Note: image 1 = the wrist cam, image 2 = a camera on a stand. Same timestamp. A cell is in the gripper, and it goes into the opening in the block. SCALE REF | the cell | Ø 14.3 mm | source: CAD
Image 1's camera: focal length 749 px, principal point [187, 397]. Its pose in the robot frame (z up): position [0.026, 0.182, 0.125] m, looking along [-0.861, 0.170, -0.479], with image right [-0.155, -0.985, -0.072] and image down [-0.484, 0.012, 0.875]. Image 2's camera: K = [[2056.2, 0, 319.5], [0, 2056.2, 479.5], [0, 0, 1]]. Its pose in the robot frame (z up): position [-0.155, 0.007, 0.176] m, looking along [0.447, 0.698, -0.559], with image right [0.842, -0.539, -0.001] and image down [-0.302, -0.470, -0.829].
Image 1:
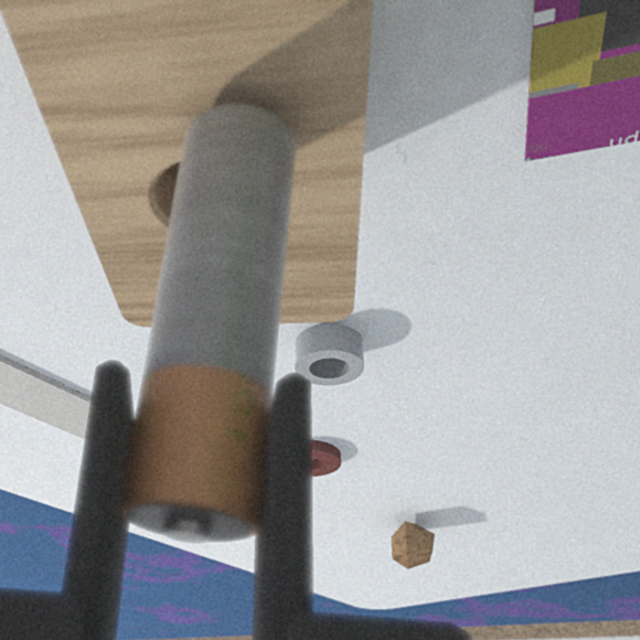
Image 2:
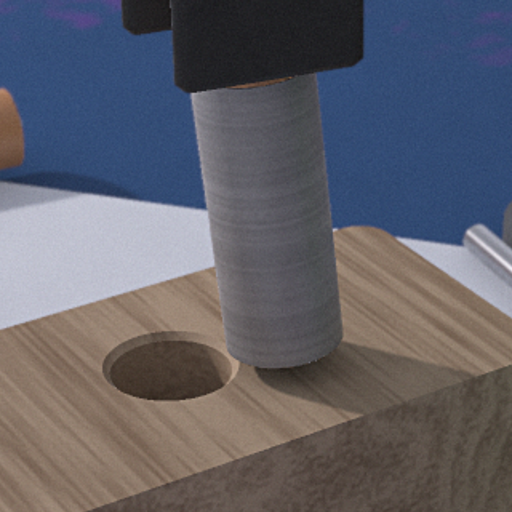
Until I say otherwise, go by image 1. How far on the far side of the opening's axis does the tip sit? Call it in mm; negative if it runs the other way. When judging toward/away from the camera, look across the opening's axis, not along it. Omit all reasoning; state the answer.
-13.2

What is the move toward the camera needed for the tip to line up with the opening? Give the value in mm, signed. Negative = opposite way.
-13.2

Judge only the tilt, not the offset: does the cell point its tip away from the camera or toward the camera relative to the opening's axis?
Toward

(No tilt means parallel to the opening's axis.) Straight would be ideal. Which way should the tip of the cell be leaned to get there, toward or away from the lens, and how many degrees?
Away from the lens, 5°

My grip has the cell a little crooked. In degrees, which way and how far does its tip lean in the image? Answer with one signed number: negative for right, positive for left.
-4°

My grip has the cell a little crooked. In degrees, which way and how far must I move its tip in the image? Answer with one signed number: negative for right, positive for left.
4°
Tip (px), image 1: [240, 144]
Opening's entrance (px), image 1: [204, 200]
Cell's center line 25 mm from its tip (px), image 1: [217, 312]
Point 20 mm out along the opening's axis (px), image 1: [195, 313]
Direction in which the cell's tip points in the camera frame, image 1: [0.13, -0.90, 0.41]
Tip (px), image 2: [284, 341]
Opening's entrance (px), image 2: [170, 365]
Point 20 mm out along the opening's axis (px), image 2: [163, 216]
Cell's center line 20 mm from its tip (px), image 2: [266, 190]
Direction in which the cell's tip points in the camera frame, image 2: [0.10, 0.84, 0.54]
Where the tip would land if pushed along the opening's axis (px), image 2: [285, 359]
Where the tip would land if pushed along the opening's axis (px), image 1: [241, 130]

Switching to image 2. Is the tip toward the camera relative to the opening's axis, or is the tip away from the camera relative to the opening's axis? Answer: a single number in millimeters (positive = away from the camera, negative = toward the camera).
0.5
